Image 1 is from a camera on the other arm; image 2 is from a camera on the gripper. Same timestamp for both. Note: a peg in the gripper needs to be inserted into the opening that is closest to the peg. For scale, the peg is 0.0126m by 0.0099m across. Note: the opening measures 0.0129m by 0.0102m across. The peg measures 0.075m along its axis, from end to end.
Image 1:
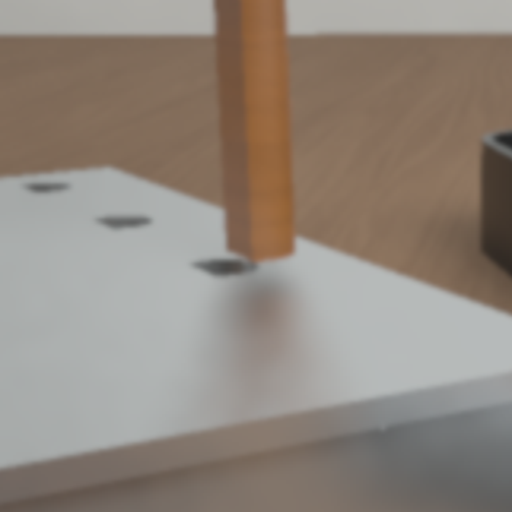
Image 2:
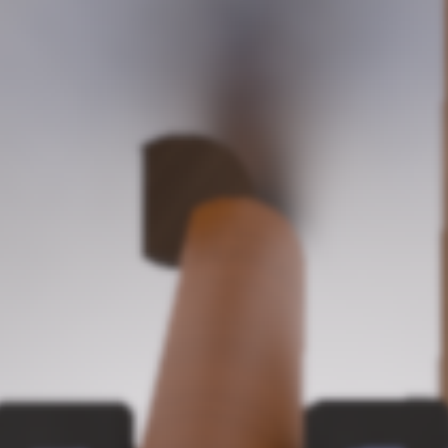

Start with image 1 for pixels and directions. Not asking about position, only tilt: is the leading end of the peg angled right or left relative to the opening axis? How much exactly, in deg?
right, 1 degree
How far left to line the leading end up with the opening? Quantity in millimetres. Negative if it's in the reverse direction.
6.3
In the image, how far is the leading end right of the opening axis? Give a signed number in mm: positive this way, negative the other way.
6.3
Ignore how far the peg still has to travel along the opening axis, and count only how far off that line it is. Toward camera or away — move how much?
2.7 mm away from the camera.
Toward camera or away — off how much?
2.7 mm toward the camera.
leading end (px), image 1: x=258, y=253
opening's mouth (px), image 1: x=221, y=267
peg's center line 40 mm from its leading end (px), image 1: x=247, y=11
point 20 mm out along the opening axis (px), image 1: x=217, y=150
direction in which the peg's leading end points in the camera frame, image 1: [0.03, 0.96, 0.29]
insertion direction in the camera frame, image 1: [0.02, 0.96, 0.28]
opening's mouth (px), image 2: x=182, y=202
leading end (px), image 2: x=234, y=266
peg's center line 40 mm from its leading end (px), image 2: x=212, y=433
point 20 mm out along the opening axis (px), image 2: x=171, y=266
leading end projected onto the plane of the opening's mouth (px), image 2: x=235, y=257
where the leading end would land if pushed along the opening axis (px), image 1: x=258, y=269
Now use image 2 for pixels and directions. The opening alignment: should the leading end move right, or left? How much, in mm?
left, 5.2 mm
